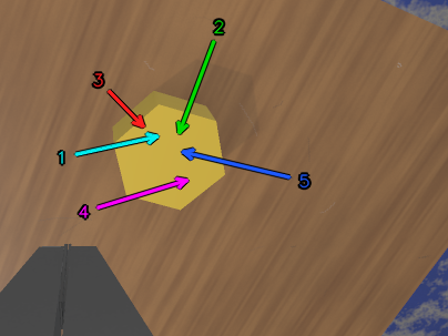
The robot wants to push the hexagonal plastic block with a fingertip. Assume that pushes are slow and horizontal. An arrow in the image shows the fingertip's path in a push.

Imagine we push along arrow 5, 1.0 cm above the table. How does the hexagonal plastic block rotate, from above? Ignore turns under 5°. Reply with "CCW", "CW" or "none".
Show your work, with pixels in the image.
The push goes from (288, 177) to (183, 152).
In the image, it goes mostly left.
The center of mass is at (166, 149).
The push's line passes through the center of mass.
Pushing left, through the center of mass, slides it with almost no turn.
Answer: none
